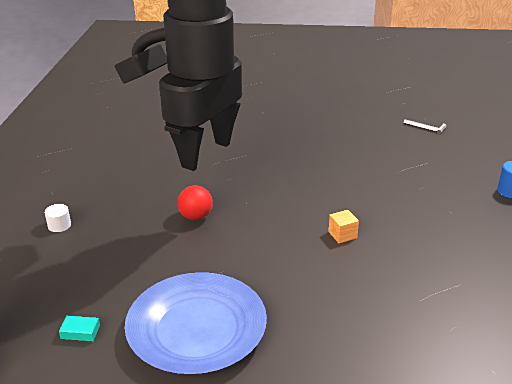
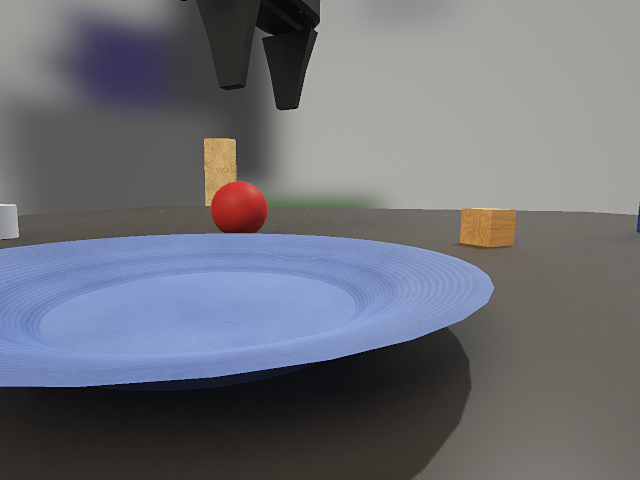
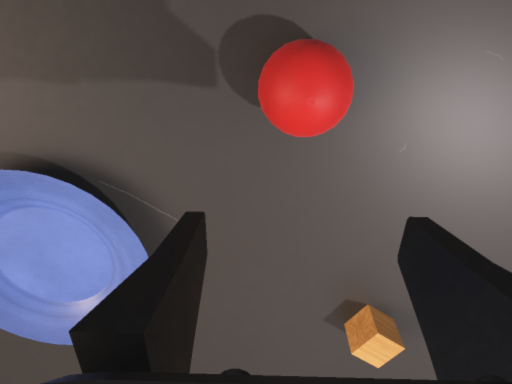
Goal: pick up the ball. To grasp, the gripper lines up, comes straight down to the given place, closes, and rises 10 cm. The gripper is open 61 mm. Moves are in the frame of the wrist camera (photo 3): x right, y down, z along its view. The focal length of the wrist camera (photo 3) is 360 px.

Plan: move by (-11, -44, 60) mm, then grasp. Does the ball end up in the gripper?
No
